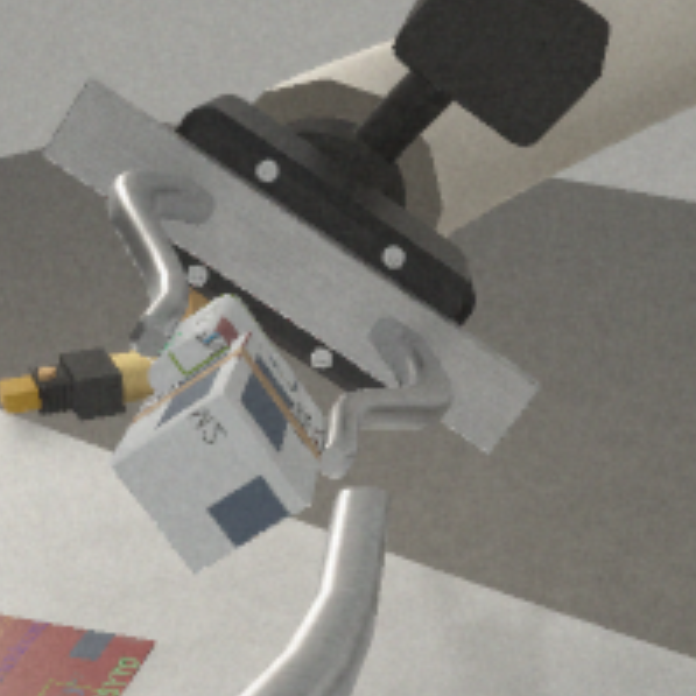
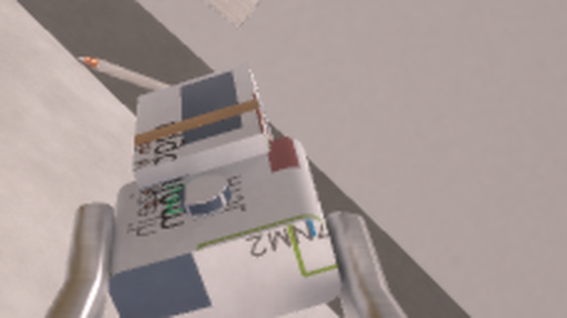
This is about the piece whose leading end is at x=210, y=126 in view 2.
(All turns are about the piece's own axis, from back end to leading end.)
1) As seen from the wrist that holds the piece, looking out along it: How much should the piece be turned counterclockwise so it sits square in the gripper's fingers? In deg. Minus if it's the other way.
-21.4

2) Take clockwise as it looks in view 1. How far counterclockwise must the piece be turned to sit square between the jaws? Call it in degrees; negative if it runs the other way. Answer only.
21.4

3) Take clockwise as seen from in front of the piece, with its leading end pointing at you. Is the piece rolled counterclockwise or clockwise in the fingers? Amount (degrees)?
21.4 degrees clockwise

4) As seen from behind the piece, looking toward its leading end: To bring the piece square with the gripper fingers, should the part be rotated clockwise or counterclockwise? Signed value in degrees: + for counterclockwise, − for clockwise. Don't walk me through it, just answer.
-21.4
